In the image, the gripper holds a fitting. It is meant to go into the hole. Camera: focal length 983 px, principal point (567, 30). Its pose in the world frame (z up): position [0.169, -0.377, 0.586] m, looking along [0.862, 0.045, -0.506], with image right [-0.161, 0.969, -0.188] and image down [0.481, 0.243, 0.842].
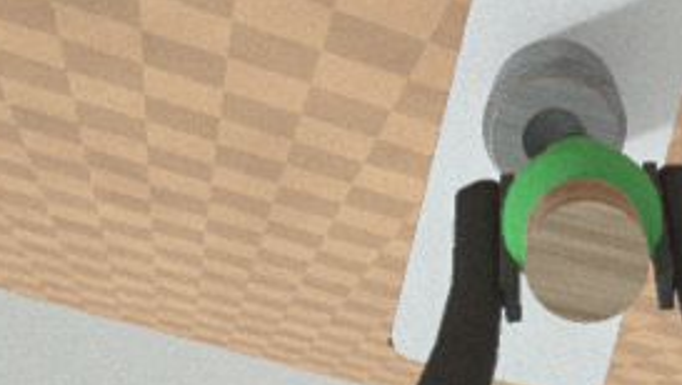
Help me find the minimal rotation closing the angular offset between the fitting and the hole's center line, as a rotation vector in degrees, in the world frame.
[0, 0, 0]
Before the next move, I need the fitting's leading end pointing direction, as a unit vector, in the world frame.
[0.80, 0.00, -0.61]
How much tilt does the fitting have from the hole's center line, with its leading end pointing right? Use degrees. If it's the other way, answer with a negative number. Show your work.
Leading end at (576, 162)
30 mm back along its center line: (581, 217)
If it were straight, that would be at (580, 217)
The difference has a component of 1.0 px right
At about 7.01 px/mm, that's 1.0 / 7.01 = 0.1 mm
Its tail end leans asin(0.1 / 30) = 0° that way
Answer: 0
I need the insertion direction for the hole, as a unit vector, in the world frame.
[0.79, 0.00, -0.61]
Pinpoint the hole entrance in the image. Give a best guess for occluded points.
(554, 139)
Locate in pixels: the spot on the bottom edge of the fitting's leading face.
(576, 190)
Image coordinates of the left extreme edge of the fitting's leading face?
(547, 162)
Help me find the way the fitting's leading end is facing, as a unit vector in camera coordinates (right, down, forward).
[-0.02, -0.13, 0.99]
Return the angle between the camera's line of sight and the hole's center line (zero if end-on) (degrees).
14 deg
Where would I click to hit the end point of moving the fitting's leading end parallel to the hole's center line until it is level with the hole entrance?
(574, 145)
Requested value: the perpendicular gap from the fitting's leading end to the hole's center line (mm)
3.8 mm
